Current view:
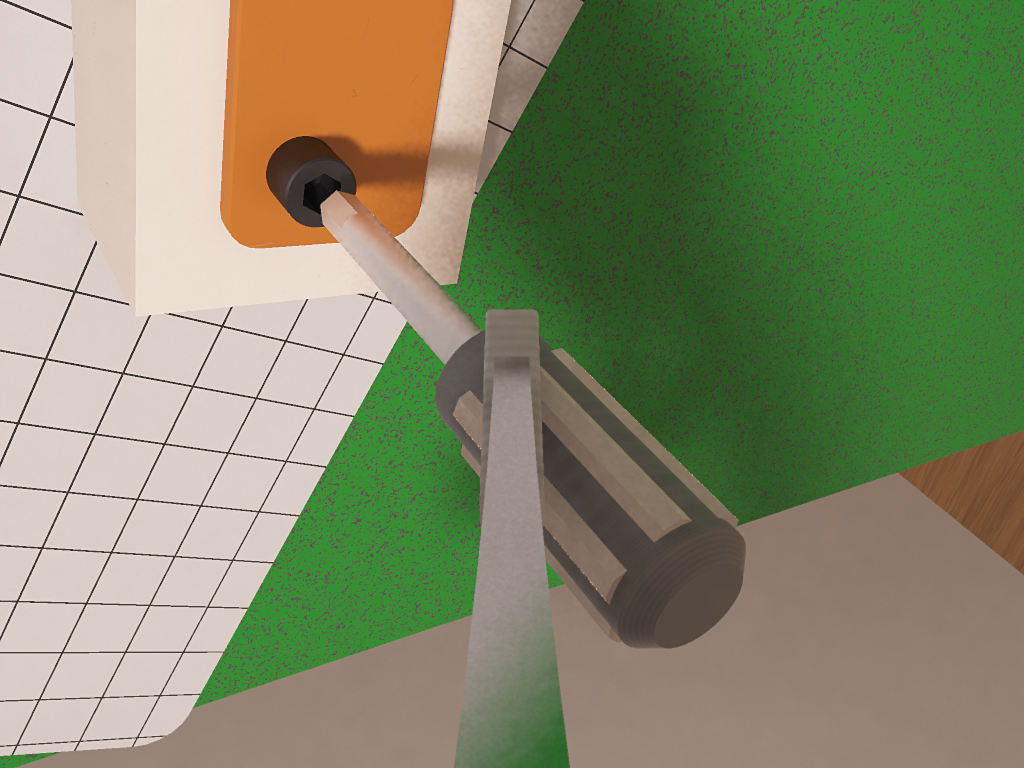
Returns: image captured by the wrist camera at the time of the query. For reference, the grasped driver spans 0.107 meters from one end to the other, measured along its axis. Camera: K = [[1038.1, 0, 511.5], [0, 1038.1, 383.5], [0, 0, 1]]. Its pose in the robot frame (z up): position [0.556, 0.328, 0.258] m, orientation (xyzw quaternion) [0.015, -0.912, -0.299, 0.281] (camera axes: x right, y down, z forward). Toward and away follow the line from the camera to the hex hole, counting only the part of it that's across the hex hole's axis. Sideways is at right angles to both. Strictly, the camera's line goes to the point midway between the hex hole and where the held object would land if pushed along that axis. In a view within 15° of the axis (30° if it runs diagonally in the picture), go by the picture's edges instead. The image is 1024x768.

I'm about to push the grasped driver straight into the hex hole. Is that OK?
Not yet. Twist the grasped driver 13° clockwise, as seen from its rear end. Then slide it straight in.
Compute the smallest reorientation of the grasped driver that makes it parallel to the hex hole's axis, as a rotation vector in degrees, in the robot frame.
[0, 1, 0]
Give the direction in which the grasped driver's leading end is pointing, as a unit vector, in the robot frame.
[0.01, 0.00, -1.00]
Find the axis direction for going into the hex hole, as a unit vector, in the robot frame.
[0.00, 0.00, -1.00]
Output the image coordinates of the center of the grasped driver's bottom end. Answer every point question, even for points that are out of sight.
(337, 208)
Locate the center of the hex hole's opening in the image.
(322, 194)
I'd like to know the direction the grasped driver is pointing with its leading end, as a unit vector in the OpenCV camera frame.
[-0.51, -0.55, 0.66]
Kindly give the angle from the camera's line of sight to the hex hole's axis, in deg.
34
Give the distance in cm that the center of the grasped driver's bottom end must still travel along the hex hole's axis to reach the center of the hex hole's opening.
0.6 cm
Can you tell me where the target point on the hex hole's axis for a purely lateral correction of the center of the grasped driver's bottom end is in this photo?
(334, 208)
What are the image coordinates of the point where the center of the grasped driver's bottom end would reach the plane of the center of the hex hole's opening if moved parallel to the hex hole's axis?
(325, 194)
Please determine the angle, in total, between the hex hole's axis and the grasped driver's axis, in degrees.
1
